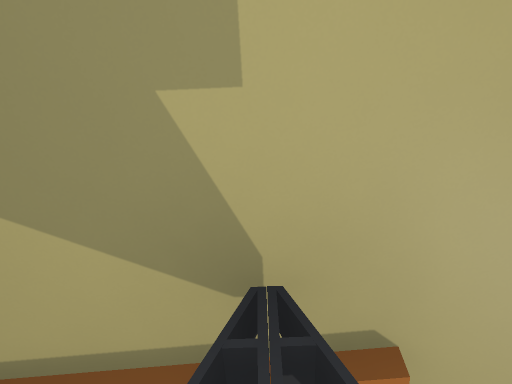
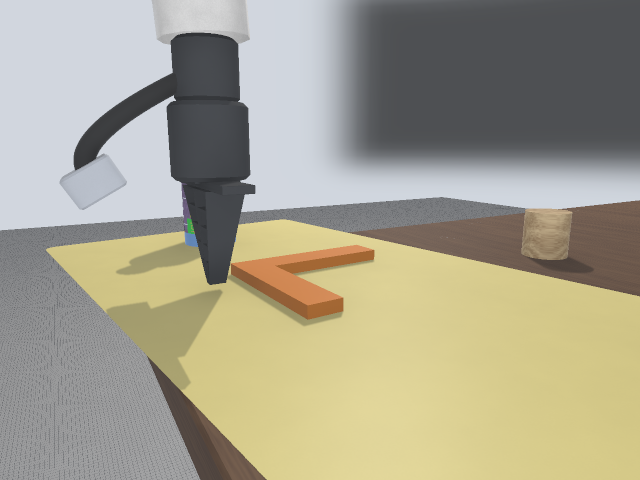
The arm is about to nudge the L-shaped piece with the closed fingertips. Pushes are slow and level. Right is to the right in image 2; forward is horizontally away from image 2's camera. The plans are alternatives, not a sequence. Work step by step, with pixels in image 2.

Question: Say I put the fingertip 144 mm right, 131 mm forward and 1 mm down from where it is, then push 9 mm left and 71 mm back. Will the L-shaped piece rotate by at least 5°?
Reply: Center of mass: (300, 271)
Path: (374, 248) to (373, 264)
Looking along the push, its line passes 64 mm left of the center of mass.
Pushing on the left turns it clockwise.
Answer: Yes.

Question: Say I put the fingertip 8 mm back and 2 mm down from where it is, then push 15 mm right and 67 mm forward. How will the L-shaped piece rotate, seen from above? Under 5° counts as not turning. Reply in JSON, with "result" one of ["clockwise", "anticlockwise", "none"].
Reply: Center of mass: (300, 271)
Path: (214, 287) to (245, 266)
Looking along the push, its line passes 56 mm left of the center of mass.
Pushing on the left turns it clockwise.
Answer: {"result": "clockwise"}

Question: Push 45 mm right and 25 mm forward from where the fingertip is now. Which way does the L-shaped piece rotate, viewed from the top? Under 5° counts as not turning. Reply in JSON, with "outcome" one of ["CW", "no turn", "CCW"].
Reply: Center of mass: (300, 271)
Path: (216, 282) to (274, 274)
Looking along the push, its line passes 1 mm left of the center of mass.
That leaves almost no lever to turn it.
Answer: {"outcome": "no turn"}

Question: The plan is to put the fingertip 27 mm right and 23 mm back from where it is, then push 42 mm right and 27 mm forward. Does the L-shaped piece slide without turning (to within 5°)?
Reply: Center of mass: (300, 271)
Path: (245, 291) to (301, 280)
Looking along the push, its line passes 27 mm right of the center of mass.
Pushing on the right turns it counterclockwise.
Answer: No

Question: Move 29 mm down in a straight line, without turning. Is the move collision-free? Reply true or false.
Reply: Path of the gripper's tip: (216, 282) to (218, 315)
Height above the table: 6 mm to -23 mm
After 7 mm, a finger hits the table at (207, 290).
Answer: false
